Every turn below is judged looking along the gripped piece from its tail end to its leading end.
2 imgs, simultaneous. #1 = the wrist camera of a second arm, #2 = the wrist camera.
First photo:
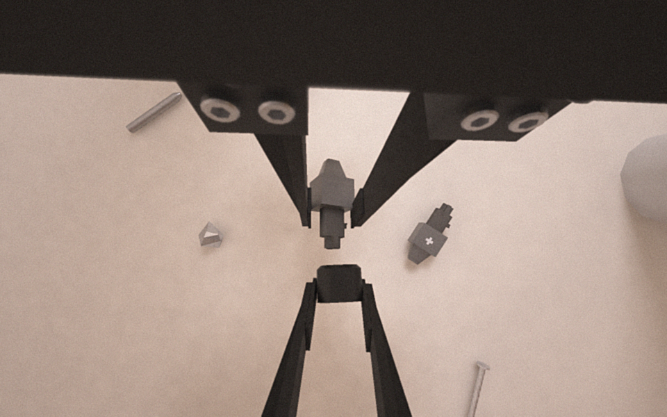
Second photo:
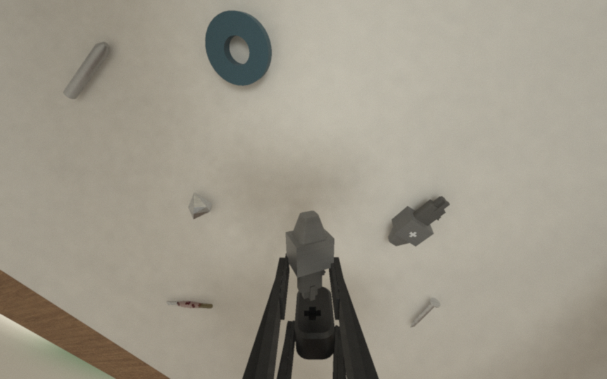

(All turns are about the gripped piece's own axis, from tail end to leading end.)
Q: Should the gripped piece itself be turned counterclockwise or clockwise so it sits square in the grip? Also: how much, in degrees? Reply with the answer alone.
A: 23 degrees clockwise
